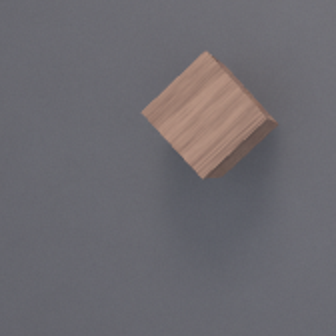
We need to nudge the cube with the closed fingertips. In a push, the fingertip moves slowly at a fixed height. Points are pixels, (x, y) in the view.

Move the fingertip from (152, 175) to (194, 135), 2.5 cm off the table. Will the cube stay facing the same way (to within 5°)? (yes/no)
yes
